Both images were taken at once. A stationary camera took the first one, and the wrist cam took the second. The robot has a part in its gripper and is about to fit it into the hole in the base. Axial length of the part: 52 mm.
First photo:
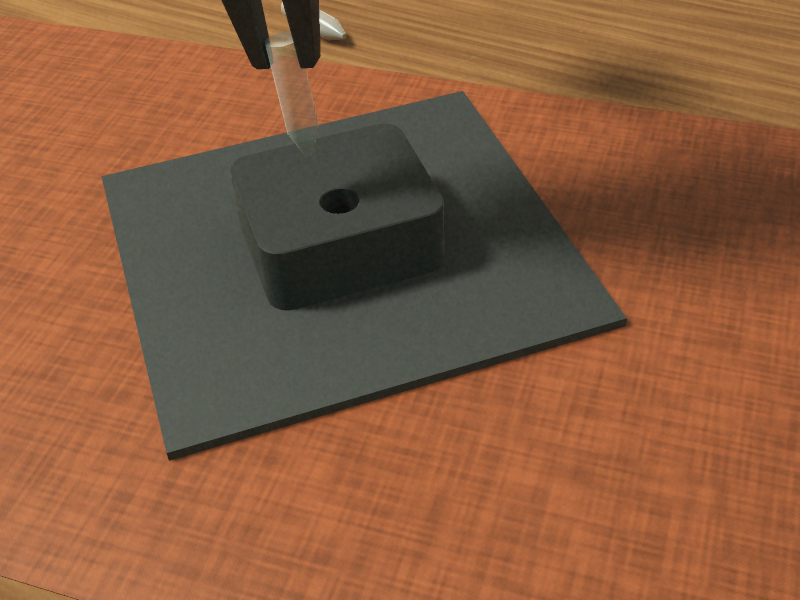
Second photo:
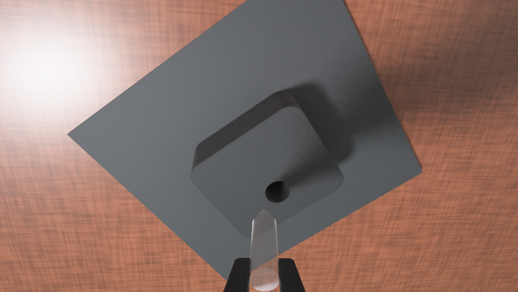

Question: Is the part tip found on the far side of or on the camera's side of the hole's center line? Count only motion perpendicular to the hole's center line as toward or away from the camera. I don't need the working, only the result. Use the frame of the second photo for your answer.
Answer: Camera's side
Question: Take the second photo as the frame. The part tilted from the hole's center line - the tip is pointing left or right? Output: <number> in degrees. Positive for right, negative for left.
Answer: 6
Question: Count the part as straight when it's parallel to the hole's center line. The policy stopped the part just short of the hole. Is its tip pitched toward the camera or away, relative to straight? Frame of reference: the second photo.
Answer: Its tip is pitched away from the camera.
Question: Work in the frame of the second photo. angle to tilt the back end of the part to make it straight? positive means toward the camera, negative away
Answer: -6°
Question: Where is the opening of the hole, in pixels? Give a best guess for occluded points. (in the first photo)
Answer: (339, 200)
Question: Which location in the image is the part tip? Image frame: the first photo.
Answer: (309, 154)
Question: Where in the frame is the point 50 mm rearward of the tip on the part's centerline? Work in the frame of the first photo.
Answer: (283, 45)
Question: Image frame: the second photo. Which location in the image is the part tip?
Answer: (264, 211)
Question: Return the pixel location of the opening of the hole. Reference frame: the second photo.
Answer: (278, 192)
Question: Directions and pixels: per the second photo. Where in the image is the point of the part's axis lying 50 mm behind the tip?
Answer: (264, 275)
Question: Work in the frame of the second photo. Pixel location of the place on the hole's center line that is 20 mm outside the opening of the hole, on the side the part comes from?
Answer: (283, 210)
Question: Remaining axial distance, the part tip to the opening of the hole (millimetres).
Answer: 21 mm
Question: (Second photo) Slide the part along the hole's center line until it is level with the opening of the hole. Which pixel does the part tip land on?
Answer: (260, 191)
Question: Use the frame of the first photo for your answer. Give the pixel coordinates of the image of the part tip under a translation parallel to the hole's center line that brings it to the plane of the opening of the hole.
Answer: (314, 194)
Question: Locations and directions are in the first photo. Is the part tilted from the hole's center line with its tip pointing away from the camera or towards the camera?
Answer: Towards
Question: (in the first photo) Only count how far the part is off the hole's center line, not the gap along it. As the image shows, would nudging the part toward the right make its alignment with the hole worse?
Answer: No
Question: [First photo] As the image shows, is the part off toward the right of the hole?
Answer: No
